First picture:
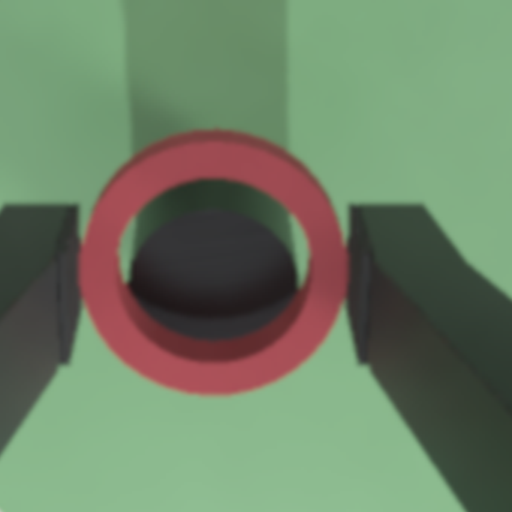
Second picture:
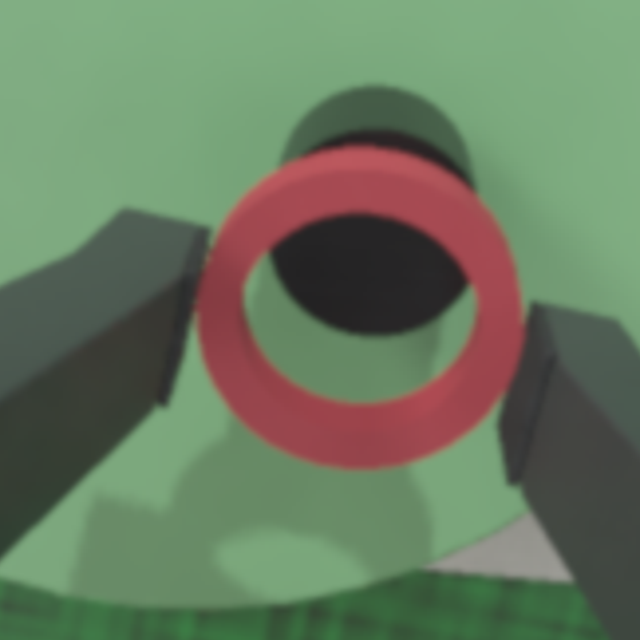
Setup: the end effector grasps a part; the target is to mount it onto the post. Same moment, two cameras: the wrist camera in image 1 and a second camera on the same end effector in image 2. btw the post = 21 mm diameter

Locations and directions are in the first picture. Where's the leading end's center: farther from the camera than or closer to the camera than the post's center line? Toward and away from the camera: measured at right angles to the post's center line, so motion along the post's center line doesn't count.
closer

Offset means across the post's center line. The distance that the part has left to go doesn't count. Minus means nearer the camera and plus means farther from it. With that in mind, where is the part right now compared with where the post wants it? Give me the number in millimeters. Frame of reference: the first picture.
-5.9 mm

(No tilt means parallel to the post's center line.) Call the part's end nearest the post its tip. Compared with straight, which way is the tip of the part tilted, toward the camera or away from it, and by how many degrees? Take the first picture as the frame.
Away from the camera, 4°

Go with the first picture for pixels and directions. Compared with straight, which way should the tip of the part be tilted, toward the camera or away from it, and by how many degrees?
Toward the camera, 4°
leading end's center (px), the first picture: (213, 253)
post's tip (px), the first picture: (213, 290)
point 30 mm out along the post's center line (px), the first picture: (213, 423)
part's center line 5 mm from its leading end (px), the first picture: (213, 267)
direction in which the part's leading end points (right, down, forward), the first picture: [0.00, -0.22, 0.98]
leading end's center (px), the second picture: (360, 298)
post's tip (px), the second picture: (375, 235)
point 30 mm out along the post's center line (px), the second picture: (375, 340)
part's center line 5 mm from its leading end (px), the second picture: (359, 319)
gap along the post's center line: 2.2 mm
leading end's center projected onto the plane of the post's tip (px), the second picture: (360, 291)
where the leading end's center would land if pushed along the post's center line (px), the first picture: (213, 245)

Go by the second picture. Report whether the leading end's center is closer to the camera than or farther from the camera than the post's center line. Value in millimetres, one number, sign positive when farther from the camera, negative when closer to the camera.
5.7
